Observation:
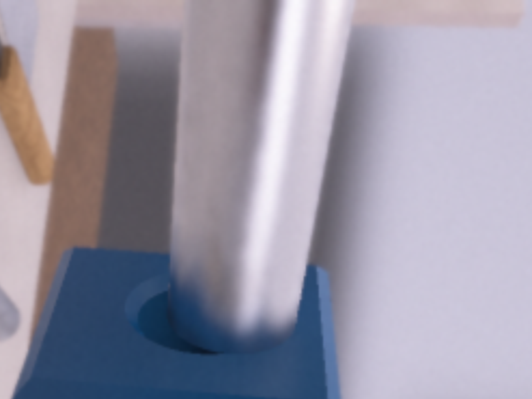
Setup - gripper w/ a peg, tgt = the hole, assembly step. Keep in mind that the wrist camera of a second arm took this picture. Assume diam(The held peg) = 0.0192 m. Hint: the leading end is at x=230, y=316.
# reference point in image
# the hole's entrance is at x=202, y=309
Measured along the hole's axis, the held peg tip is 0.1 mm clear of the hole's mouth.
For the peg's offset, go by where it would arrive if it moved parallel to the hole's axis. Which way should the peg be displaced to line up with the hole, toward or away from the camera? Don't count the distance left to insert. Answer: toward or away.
away

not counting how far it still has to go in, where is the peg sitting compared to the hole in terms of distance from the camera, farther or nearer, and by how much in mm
nearer, 1.6 mm

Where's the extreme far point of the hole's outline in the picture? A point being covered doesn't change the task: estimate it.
x=206, y=276

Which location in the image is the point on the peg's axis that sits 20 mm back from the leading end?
x=246, y=184

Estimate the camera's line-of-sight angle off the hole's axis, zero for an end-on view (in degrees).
59

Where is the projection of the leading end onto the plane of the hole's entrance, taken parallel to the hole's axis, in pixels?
x=230, y=317

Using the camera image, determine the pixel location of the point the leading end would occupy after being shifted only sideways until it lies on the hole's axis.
x=202, y=308
